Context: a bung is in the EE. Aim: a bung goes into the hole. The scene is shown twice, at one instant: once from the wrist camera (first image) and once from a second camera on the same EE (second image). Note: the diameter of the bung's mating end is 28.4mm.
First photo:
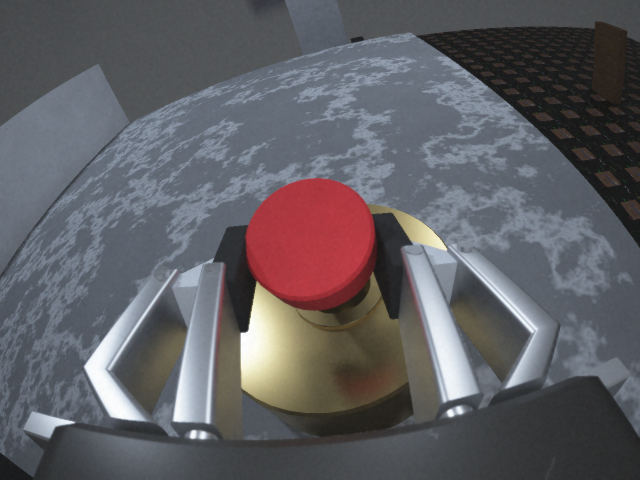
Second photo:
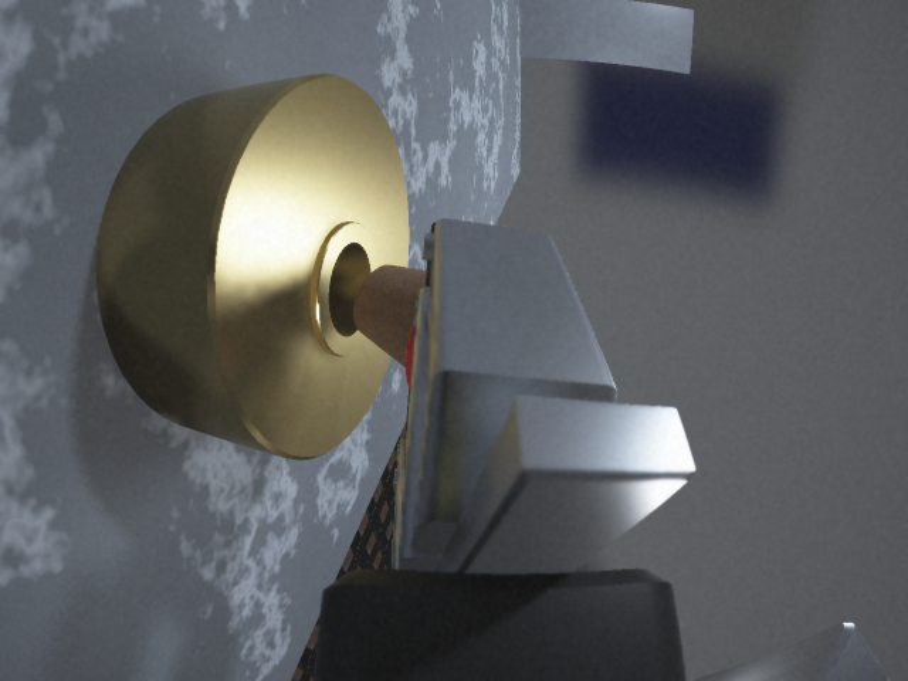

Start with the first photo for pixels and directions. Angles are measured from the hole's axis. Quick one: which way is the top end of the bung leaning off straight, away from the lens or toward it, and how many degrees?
Toward the lens, 21°
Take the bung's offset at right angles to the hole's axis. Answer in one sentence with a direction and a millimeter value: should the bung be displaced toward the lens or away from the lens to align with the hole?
It should be displaced 3.7 mm away from the lens.
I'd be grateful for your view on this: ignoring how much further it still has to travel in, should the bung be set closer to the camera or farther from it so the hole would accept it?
farther
